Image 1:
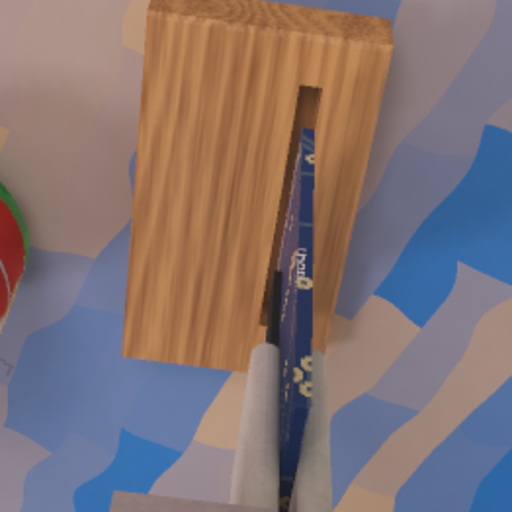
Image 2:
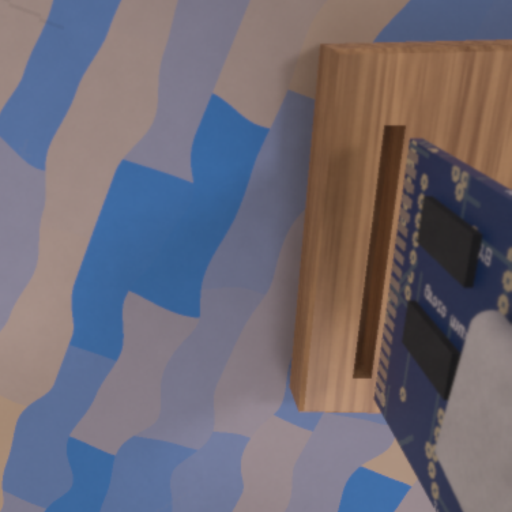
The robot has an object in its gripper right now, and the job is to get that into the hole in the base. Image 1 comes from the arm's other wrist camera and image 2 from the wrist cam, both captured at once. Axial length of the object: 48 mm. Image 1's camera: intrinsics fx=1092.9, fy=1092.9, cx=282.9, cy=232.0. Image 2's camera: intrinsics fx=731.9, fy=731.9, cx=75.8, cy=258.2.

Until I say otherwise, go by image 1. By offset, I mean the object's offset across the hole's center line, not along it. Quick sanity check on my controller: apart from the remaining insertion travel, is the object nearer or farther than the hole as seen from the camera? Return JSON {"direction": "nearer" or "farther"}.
{"direction": "farther"}
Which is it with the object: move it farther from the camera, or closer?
Move it closer to the camera, 0.7 mm.
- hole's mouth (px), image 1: (288, 216)
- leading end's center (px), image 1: (285, 255)
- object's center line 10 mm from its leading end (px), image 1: (283, 302)
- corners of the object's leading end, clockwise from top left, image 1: (301, 127), (314, 129), (271, 363), (260, 362)
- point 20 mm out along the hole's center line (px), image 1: (283, 307)
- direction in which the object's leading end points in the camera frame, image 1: [0.03, -0.59, 0.81]
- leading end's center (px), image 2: (395, 277)
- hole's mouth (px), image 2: (377, 260)
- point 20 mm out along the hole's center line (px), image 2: (425, 318)
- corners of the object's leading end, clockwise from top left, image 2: (409, 138), (421, 138), (384, 398), (373, 397)
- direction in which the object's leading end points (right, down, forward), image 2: [0.08, -0.36, 0.93]
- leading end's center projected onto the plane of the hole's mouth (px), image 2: (378, 256)
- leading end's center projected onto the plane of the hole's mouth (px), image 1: (287, 219)
